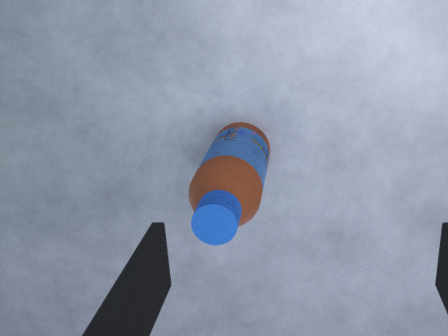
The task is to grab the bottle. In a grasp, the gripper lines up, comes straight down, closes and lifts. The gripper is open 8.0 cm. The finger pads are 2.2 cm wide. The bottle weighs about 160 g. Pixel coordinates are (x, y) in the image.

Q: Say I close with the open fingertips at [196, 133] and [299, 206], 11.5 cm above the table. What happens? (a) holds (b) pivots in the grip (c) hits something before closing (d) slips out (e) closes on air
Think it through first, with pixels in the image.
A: Way in: clear.
Between the pads: nothing. They close 0.7 cm to the side of it.
Answer: e
